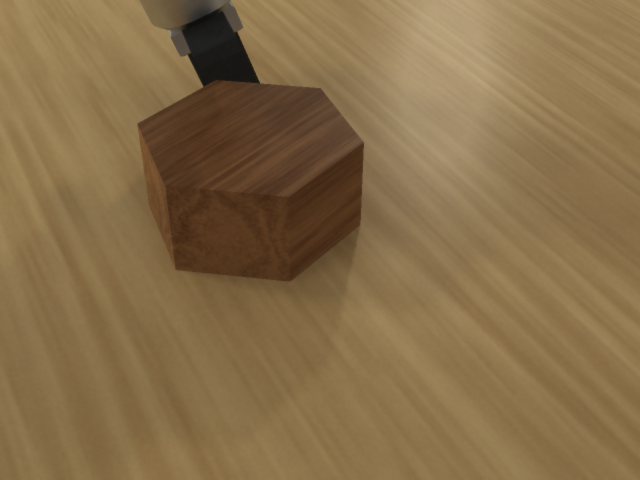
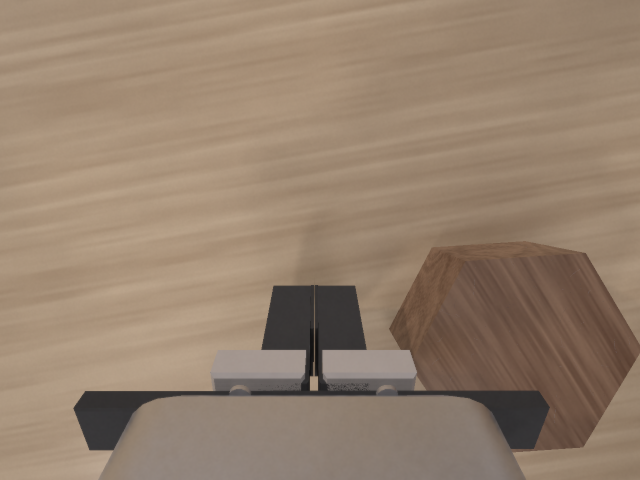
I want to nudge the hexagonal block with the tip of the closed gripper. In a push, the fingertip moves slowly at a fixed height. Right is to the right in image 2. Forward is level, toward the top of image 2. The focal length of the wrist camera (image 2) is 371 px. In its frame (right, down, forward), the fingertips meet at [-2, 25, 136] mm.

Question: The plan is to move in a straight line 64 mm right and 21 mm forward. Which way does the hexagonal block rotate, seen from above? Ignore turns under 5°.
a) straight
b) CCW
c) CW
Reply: c
